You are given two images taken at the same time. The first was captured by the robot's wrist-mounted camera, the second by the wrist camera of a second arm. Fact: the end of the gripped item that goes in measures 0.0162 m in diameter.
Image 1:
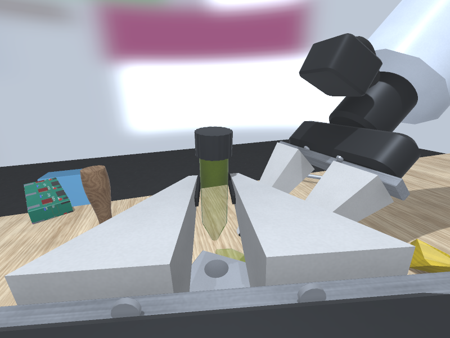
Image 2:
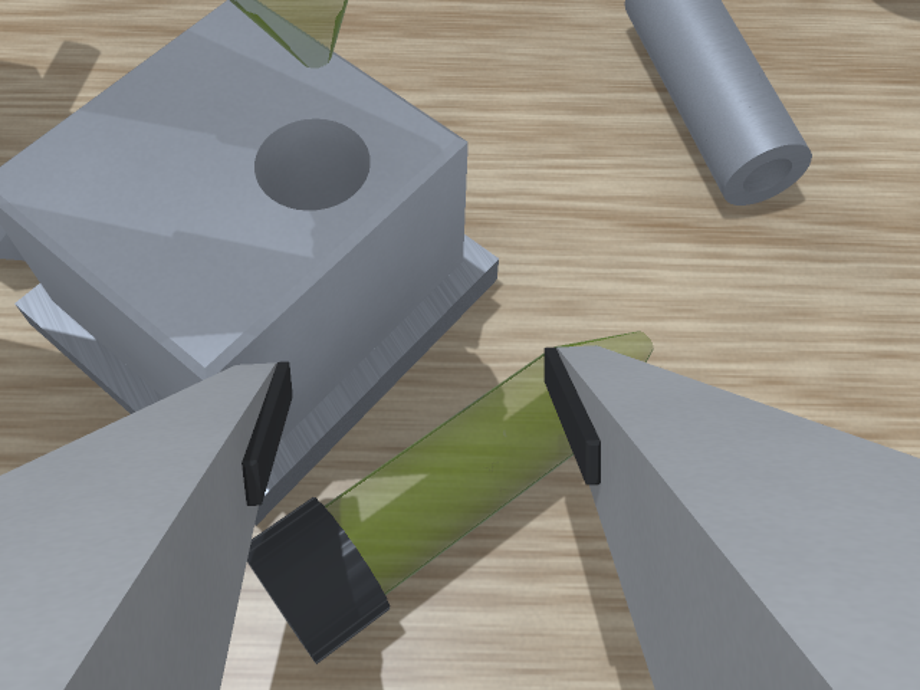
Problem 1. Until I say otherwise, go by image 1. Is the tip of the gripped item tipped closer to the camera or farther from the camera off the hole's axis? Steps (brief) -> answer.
Tip at (214, 238)
50 mm back along its center line: (214, 170)
If it were straight, that would be at (210, 167)
The difference has a component of 2.7 px closer to the camera
At about 0.54 px/mm, that's 2.7 / 0.54 = 5.0 mm
Its back end leans asin(5.0 / 50) = 6° that way, so its tip points farther from the camera
=> Farther
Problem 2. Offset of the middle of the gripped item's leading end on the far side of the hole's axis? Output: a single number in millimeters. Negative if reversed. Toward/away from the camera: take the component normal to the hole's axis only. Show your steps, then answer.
Image 1: tip at (214, 238), hole at (216, 268)
Image 2: tip at (316, 56), hole at (312, 163)
Let g be the gap along the axis, d the offset away from image 1's camera, and s the offset to the right in image 1
s ≈ 0.1 mm
In image 1 it looks 18.2 mm out along the axis: 0.73 g + 0.69 d = 18.2
In image 2 it looks 2.8 mm across the axis (right is positive): 0.91 d - 0.4 s = 2.8
Solving: g = 22.0 mm, d = 3.1 mm
=> 3.1
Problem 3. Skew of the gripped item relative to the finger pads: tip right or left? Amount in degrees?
Left, 2 degrees
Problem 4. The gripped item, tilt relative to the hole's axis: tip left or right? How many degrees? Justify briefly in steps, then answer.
Tip at (214, 238)
50 mm back along its center line: (214, 170)
If it were straight, that would be at (210, 167)
The difference has a component of 3.2 px right
At about 1.72 px/mm, that's 3.2 / 1.72 = 1.9 mm
Its back end leans asin(1.9 / 50) = 2° that way, so its tip points left
=> Left, 2 degrees
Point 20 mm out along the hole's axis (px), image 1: (215, 244)
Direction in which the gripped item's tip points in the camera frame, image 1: [-0.01, 0.91, 0.42]
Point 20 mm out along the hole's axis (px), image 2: (294, 63)
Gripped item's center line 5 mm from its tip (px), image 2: (307, 26)
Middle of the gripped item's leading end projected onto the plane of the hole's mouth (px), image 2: (332, 167)
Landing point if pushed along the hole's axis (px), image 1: (216, 264)
